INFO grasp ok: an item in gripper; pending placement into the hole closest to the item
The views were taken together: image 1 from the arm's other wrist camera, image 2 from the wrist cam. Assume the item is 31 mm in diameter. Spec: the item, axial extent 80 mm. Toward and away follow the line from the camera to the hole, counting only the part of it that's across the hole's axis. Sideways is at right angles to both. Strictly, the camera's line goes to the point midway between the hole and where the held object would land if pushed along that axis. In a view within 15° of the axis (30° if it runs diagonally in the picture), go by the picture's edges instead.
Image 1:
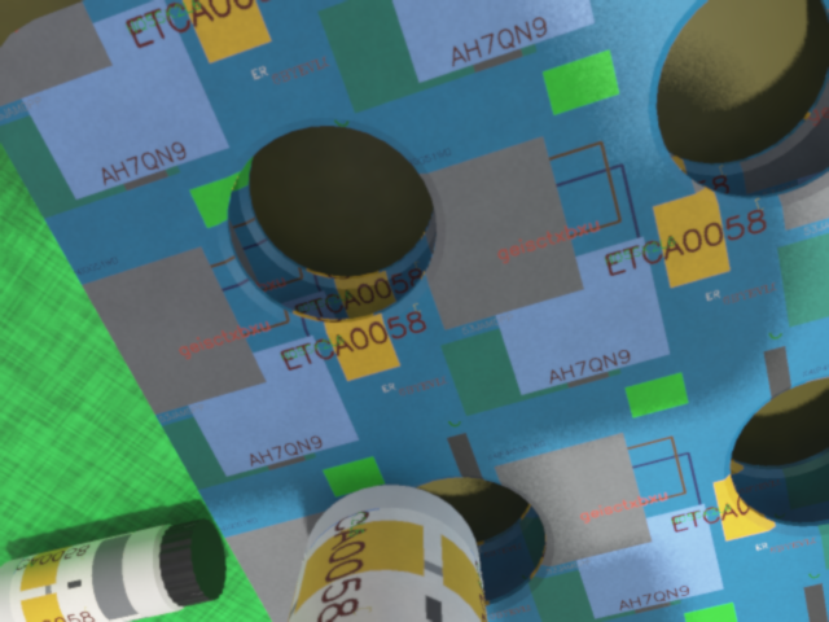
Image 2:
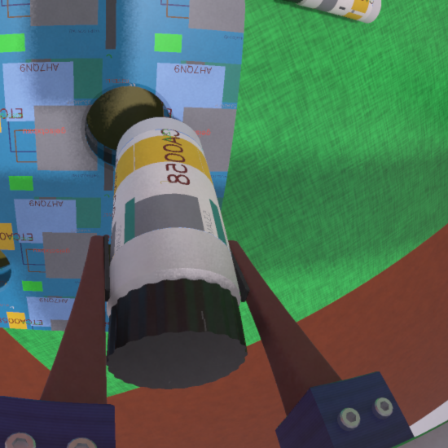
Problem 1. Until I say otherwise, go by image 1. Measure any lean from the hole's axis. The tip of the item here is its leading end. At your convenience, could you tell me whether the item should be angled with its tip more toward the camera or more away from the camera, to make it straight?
Toward
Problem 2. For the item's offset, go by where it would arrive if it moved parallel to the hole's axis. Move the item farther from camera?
Yes
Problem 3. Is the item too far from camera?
No
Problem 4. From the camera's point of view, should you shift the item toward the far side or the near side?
The far side
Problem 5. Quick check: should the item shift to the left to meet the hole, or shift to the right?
It should shift to the right.
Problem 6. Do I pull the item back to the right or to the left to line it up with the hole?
right
